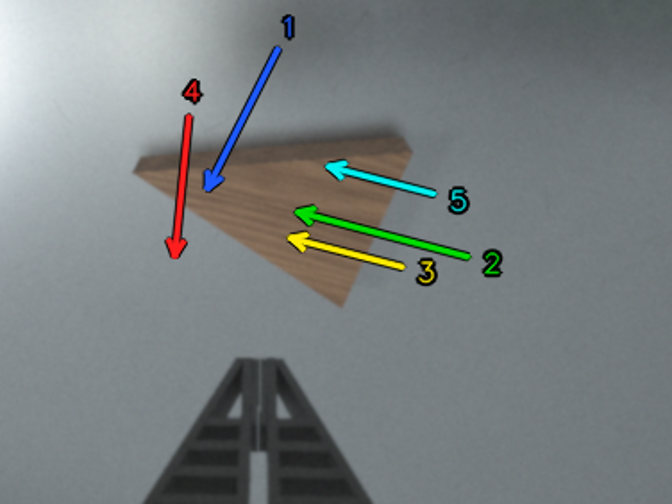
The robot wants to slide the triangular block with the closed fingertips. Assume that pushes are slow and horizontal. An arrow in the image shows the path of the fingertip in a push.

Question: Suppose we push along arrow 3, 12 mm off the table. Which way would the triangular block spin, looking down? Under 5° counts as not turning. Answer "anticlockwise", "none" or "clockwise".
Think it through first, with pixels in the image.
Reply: The push goes from (402, 266) to (290, 238).
In the image, it goes mostly left.
The center of mass is at (295, 206).
The push's line passes below the center of mass.
Pushing left, below the center of mass, turns it clockwise.
Answer: clockwise
